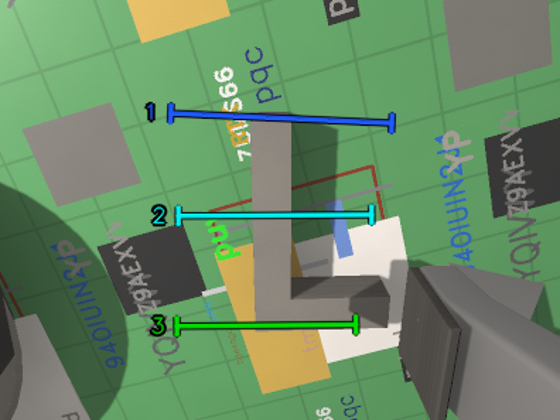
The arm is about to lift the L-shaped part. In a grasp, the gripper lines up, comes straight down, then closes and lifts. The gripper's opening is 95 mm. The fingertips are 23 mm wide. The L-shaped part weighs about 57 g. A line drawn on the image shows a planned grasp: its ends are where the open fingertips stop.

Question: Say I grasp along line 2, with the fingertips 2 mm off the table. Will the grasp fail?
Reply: No
